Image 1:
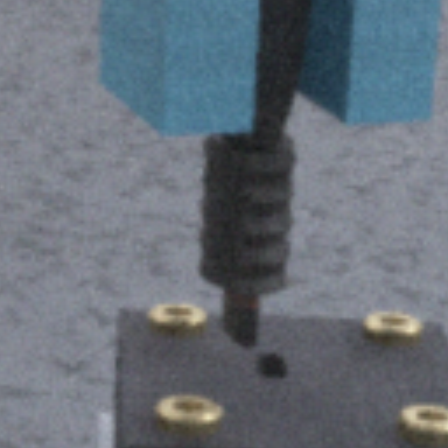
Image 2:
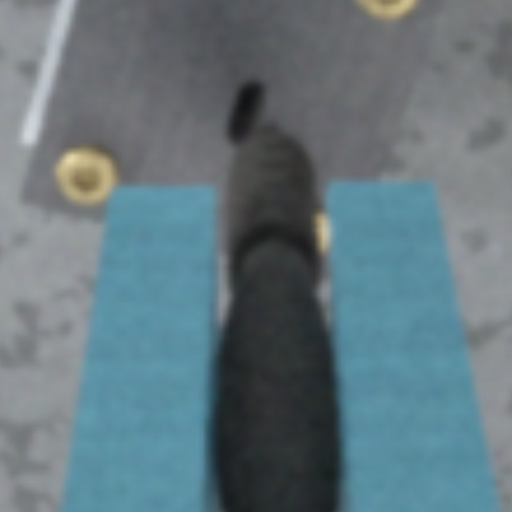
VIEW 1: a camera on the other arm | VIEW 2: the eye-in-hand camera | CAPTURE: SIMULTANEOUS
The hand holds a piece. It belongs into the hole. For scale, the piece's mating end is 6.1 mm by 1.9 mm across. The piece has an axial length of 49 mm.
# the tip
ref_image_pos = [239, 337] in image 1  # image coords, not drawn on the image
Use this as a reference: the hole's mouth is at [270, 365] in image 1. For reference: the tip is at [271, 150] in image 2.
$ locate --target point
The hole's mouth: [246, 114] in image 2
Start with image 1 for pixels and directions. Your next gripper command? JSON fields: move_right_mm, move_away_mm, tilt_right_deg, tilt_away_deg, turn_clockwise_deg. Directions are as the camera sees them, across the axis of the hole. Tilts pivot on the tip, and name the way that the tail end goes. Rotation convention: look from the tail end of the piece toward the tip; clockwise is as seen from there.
{"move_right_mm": 3.1, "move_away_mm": -1.4, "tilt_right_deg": 1, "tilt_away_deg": 3, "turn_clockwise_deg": 17}

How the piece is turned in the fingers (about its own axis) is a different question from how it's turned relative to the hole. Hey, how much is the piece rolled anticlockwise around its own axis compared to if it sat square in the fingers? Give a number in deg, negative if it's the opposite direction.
0
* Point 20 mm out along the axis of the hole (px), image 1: [287, 151]
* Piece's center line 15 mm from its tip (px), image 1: [248, 179]
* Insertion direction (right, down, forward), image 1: [-0.05, 0.93, 0.37]
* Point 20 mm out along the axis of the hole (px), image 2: [237, 252]
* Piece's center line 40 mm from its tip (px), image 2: [278, 475]
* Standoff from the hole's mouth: 2 mm
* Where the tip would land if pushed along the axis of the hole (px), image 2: [271, 137]
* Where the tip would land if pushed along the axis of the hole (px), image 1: [238, 358]

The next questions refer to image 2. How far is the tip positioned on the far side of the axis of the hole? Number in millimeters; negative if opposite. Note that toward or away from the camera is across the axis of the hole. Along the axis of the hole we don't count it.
2

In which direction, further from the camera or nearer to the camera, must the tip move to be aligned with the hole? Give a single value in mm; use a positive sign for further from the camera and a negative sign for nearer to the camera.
-2

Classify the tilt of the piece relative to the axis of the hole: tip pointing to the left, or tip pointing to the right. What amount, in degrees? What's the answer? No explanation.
Left, 2°

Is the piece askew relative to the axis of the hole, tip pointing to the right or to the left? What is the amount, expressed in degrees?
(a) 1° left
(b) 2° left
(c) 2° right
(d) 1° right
b
